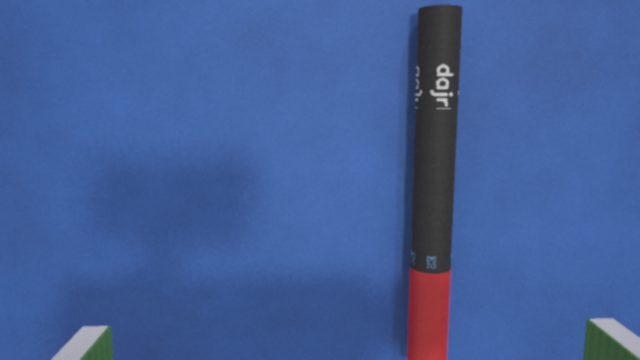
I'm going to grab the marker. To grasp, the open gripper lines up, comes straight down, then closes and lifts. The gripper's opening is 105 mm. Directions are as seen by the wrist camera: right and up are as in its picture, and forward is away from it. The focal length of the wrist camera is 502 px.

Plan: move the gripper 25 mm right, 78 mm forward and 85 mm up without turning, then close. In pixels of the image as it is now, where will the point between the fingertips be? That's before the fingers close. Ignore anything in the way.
(403, 57)

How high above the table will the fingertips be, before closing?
7 mm

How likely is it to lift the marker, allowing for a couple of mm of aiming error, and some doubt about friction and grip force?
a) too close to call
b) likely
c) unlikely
b
